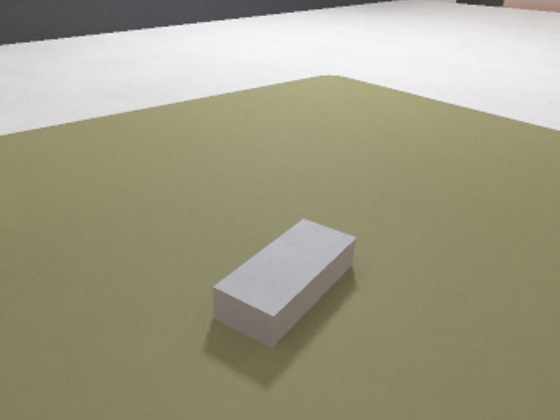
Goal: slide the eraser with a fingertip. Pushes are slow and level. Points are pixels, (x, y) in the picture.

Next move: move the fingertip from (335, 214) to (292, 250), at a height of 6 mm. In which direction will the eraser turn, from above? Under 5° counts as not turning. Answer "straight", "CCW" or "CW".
CCW
